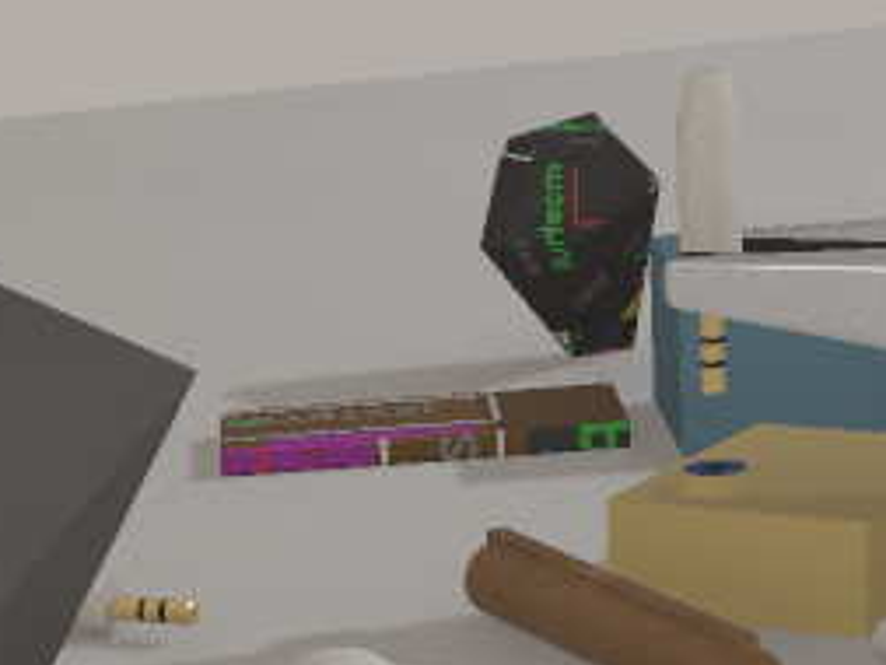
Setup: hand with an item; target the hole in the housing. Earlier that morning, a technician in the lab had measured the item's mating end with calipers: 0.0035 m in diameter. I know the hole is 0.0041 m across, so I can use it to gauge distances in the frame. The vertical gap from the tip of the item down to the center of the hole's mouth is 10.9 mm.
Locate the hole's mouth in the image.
(714, 467)
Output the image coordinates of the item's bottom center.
(714, 394)
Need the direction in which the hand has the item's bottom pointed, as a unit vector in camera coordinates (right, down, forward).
[0.08, 0.92, 0.39]
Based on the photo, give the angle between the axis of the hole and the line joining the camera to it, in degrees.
76°
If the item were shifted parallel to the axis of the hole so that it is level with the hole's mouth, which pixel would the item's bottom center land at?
(715, 467)
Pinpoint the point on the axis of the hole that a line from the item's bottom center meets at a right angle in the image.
(713, 394)
